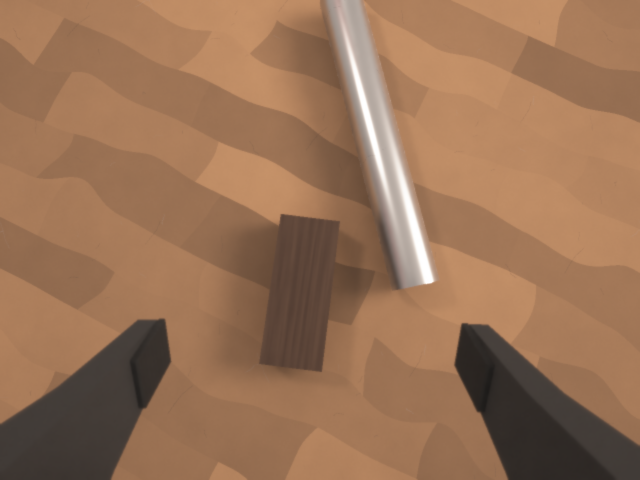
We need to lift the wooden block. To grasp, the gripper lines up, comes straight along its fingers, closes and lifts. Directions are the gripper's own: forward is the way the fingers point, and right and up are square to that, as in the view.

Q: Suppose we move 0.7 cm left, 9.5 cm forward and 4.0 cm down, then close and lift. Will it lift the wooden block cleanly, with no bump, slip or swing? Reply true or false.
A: true

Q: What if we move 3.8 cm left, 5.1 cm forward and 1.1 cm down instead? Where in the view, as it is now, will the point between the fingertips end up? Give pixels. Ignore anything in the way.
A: (223, 289)

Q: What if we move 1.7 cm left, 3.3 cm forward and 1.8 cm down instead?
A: (269, 327)

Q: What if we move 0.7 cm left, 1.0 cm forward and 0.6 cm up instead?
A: (290, 305)

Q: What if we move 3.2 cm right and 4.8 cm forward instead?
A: (394, 271)
